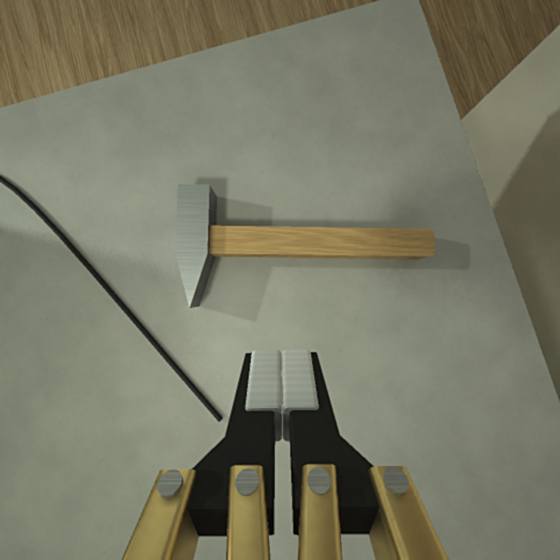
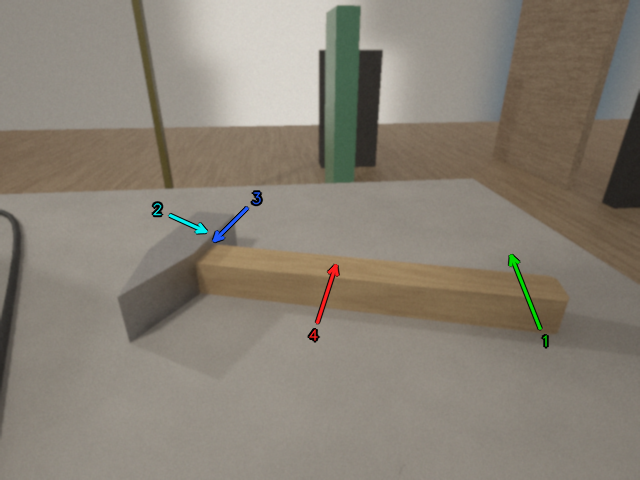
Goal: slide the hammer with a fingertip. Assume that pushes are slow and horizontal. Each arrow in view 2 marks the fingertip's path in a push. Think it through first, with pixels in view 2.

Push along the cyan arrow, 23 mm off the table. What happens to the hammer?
Center of mass: [207, 261]
Path: [170, 215] to [205, 231]
Looking along the push, its line passes 16 mm left of the center of mass.
Pushing on the left turns it clockwise.
Answer: It slides, and turns clockwise by about 20° (seen from above).
